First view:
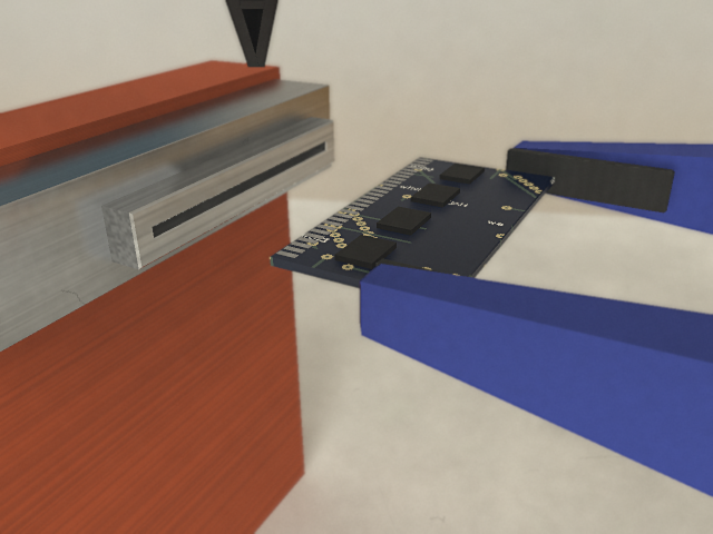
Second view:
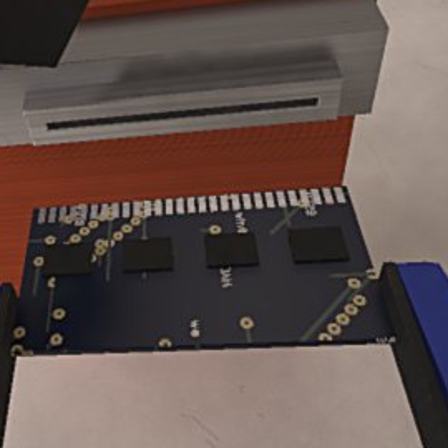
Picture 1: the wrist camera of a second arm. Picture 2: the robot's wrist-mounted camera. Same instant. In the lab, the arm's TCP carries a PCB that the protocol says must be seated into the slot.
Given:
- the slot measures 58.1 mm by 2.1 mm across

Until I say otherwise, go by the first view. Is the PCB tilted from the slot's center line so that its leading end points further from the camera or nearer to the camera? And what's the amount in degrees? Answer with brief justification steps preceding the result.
If it were straight, the PCB would be seen about 63° from end-on
It's seen about 63° from end-on
Its rear end leans 63 - 63 = 0°
Answer: 0 degrees
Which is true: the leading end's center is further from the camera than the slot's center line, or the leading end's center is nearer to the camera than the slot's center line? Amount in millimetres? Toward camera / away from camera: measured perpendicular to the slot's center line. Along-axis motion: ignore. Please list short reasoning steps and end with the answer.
The first view: leading end at (357, 201), slot at (254, 182)
The second view: leading end at (184, 199), slot at (178, 115)
Let g be the gap along the axis, d the offset away from the first view's camera, and s the offset downward in the first view
s ≈ -0.1 mm
In the first view it looks 20.0 mm out along the axis: 0.81 g + 0.59 d = 20.0
In the second view it looks 0.0 mm across the axis (right is positive): 0.91 d - 0.41 s = 0.0
Solving: g = 24.7 mm, d = 0.0 mm
Answer: 0.0 mm
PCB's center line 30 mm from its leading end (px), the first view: (508, 231)
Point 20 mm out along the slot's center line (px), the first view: (335, 198)
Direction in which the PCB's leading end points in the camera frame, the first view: [-0.87, -0.21, 0.45]
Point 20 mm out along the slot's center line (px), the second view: (182, 182)
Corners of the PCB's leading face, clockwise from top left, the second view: (37, 207), (341, 185), (340, 191), (39, 212)
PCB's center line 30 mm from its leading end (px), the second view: (194, 345)
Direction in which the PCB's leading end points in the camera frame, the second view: [0.05, -0.72, 0.69]
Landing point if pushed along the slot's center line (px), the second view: (178, 114)
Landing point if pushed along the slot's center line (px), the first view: (253, 181)
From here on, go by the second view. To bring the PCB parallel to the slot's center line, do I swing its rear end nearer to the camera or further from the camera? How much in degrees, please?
0 degrees
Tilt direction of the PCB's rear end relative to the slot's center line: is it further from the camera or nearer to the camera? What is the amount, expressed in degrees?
0 degrees
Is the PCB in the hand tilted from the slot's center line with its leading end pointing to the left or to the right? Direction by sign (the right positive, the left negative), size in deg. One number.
0
